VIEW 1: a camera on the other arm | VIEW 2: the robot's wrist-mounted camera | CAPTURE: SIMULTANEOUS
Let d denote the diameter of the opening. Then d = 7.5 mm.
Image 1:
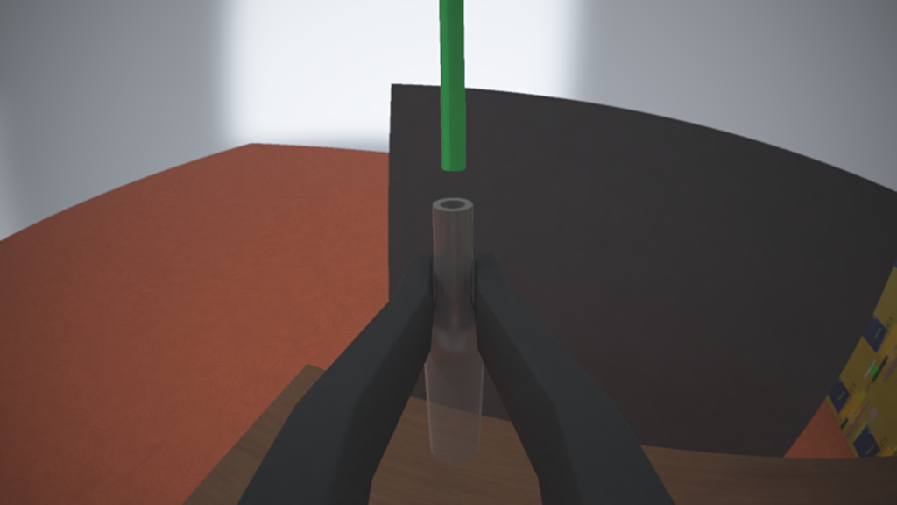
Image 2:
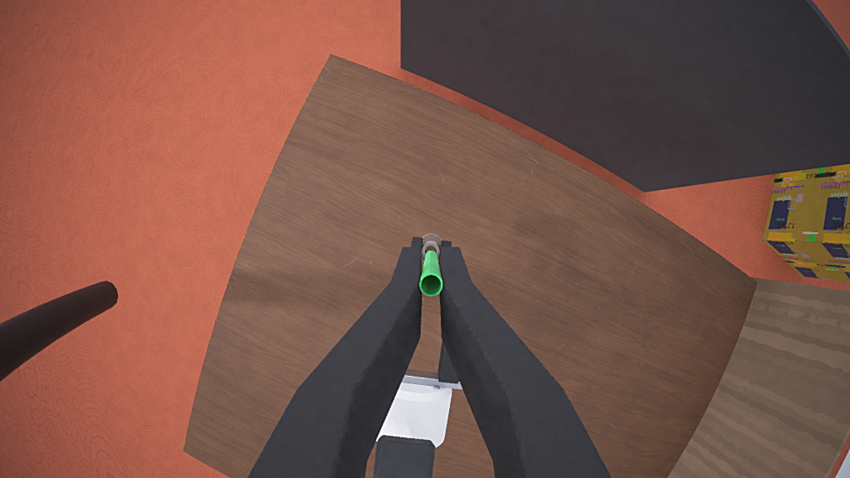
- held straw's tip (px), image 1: (453, 168)
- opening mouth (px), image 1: (452, 204)
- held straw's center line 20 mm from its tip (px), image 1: (452, 96)
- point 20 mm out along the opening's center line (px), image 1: (451, 136)
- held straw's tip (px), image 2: (431, 255)
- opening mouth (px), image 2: (430, 251)
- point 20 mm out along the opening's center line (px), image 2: (430, 253)
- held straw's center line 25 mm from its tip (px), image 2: (431, 258)
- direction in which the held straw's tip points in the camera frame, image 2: [0.02, -0.03, 1.00]
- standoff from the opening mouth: 11.3 mm
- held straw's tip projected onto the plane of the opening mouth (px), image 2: (431, 254)
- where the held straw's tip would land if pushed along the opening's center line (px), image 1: (454, 206)
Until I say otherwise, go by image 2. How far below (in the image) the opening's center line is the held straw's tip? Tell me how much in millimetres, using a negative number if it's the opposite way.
1.9
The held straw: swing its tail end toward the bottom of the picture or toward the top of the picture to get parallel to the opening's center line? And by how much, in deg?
0°
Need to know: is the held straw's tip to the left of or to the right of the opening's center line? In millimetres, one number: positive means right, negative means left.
0.2
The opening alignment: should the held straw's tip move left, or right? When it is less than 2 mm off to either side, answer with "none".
none
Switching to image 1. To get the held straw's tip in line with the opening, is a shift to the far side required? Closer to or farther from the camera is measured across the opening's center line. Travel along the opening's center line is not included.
yes
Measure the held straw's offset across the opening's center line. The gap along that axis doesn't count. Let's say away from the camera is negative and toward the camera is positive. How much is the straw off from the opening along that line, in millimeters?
+1.9 mm
